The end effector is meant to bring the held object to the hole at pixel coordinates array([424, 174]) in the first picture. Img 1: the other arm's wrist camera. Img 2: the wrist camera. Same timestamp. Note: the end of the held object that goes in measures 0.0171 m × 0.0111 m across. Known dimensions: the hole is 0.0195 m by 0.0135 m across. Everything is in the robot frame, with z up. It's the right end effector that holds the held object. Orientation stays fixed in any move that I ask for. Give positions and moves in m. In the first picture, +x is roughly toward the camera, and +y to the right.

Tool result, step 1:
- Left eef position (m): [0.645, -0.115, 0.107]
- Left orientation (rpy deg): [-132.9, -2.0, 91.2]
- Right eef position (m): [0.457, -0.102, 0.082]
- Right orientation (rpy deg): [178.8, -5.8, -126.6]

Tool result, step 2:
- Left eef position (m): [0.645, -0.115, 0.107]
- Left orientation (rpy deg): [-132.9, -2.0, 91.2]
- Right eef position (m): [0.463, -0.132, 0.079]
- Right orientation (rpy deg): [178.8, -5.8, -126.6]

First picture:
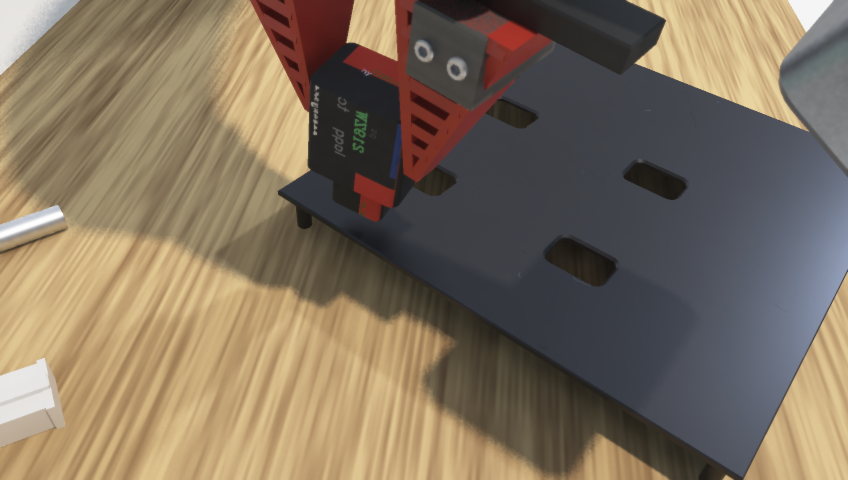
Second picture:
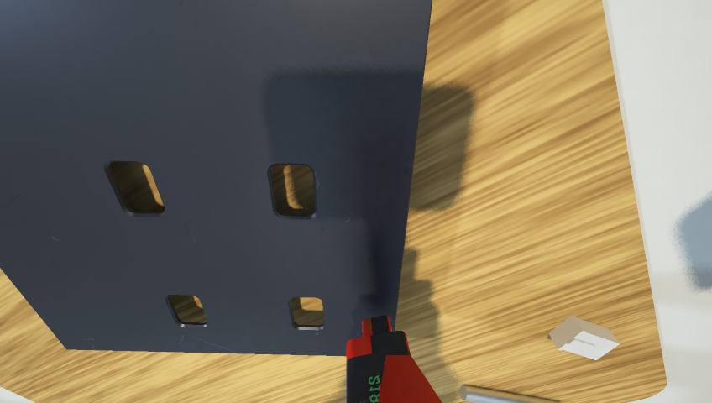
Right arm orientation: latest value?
[178.8, -5.8, -126.6]

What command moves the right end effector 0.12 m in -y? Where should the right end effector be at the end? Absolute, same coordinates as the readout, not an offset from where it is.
[0.463, -0.252, 0.079]

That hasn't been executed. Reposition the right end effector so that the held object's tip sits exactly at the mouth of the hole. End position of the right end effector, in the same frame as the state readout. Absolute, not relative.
[0.439, -0.114, 0.071]
